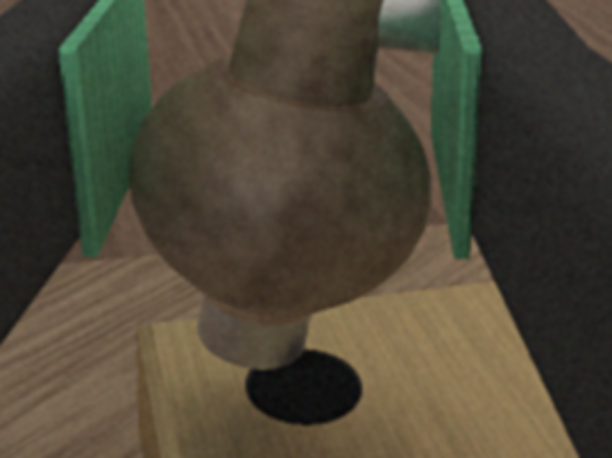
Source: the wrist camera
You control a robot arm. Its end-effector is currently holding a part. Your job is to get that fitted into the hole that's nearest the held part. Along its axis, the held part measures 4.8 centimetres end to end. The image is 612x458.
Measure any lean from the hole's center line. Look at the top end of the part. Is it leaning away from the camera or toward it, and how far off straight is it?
Away from the camera, 5 degrees
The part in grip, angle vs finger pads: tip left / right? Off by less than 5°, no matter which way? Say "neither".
Left
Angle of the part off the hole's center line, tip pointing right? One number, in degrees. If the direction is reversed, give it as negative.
-8
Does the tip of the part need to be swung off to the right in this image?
Yes.
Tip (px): (250, 338)
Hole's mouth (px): (303, 384)
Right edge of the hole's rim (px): (359, 386)
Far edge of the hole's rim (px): (304, 350)
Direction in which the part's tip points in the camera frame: [-0.19, 0.94, 0.27]
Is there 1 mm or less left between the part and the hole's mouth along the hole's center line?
No
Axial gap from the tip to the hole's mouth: 6.4 mm
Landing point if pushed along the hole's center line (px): (249, 383)
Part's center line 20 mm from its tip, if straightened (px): (255, 186)
